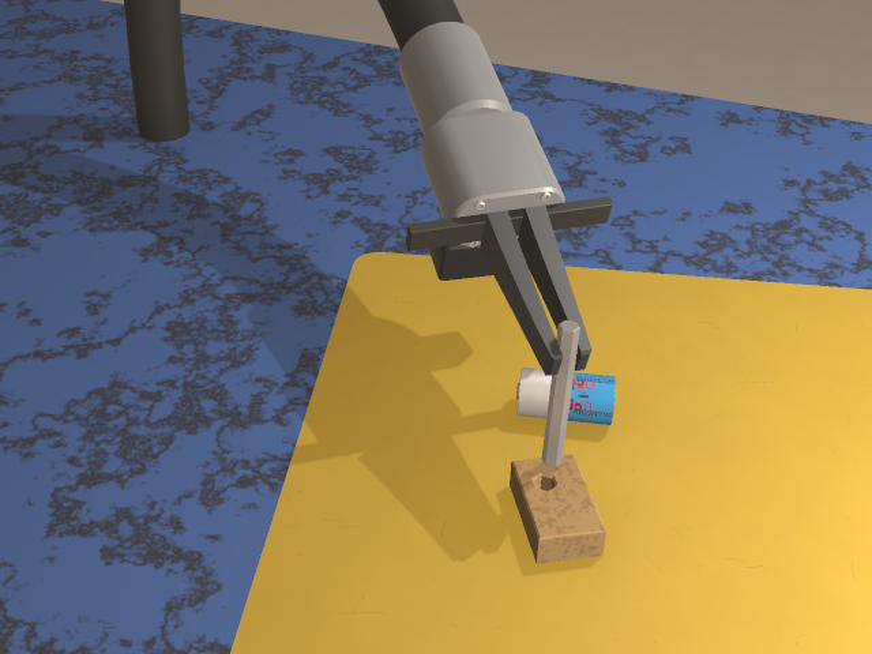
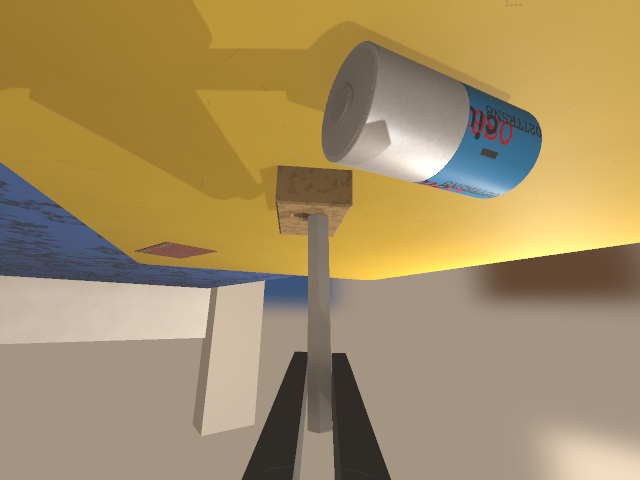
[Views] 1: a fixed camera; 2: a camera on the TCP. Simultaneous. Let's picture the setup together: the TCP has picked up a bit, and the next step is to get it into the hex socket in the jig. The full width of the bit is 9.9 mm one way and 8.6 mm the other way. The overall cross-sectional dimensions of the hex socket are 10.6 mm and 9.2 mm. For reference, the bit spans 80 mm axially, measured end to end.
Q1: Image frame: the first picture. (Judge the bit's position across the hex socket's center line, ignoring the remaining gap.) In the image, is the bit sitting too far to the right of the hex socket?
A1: Yes
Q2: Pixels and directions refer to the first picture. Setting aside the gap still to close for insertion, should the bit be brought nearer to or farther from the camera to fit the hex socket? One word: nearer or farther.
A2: nearer
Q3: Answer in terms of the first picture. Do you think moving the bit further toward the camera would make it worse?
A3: No
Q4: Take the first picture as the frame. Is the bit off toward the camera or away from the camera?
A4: away from the camera
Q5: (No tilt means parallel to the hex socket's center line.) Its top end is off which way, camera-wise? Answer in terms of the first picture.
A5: Away from the camera.
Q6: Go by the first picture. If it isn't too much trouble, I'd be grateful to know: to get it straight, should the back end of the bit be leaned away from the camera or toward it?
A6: Toward
